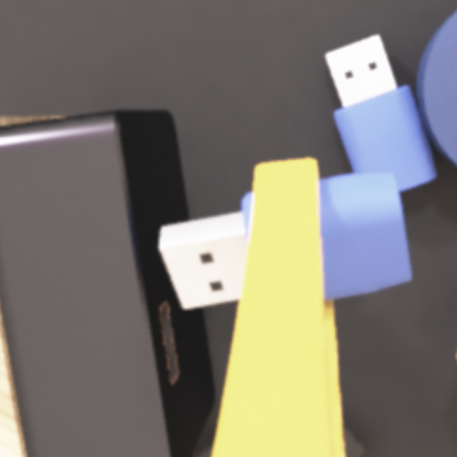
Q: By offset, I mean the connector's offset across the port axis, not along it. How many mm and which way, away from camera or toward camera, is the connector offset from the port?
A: 23.5 mm toward the camera.
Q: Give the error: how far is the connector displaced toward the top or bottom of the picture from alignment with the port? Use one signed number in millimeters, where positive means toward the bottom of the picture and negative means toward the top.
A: -11.0 mm
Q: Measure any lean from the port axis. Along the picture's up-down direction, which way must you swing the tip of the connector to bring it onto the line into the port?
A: Upward
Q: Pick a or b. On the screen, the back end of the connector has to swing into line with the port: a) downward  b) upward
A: a
